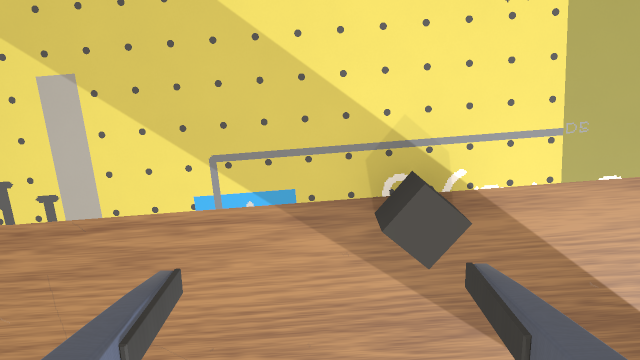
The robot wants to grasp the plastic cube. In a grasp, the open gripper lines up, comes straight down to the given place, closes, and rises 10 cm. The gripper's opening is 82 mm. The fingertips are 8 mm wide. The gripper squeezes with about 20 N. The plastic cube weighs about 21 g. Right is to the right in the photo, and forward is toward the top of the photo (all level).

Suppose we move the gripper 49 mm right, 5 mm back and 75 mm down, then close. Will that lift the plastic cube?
Yes.

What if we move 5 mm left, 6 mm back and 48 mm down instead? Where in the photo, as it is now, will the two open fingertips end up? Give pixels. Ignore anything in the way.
(206, 242) and (414, 237)

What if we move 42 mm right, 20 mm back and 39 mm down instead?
(325, 283) and (539, 278)

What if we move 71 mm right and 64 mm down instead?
(393, 214) and (585, 210)

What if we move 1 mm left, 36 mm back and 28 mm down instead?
(207, 336) and (431, 331)

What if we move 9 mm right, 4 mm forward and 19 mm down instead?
(225, 244) and (475, 238)

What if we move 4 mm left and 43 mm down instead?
(203, 231) and (418, 226)

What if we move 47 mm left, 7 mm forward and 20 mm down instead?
(55, 236) and (305, 230)
